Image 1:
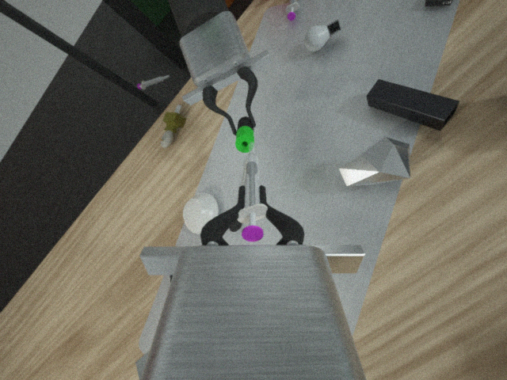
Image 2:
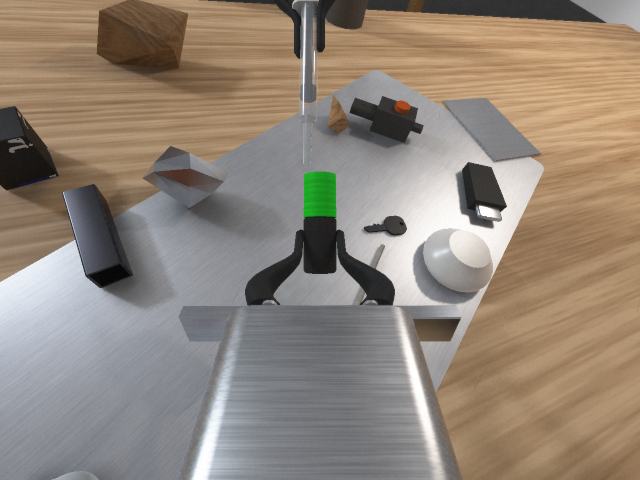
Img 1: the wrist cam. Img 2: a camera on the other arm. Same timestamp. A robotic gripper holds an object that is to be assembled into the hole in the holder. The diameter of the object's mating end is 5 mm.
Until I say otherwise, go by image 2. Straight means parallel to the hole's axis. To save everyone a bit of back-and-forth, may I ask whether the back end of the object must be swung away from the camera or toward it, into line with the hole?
Toward
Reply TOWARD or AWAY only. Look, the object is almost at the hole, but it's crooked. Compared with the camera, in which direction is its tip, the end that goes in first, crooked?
TOWARD
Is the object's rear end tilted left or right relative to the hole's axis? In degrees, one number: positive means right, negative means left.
1.0
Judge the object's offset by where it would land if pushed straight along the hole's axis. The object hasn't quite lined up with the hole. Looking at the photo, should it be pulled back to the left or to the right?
It should be pulled back to the right.
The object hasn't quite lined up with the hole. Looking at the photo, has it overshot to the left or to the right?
It has overshot to the left.
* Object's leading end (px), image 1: [251, 144]
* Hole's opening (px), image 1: [244, 144]
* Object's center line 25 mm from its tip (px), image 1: [251, 158]
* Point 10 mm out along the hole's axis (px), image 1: [244, 149]
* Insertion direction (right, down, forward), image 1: [-0.01, -0.59, 0.81]
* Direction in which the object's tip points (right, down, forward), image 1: [-0.01, -0.63, 0.78]
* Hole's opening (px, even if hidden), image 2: [320, 175]
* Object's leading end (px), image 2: [306, 163]
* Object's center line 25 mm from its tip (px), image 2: [307, 118]
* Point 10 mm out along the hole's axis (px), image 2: [320, 156]
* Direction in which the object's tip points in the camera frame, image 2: [-0.02, 1.00, -0.05]
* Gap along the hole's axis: 6.3 mm
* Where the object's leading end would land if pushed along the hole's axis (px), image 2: [306, 175]
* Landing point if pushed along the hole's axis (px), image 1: [251, 141]
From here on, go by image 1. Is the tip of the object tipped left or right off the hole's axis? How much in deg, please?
0.3 deg left
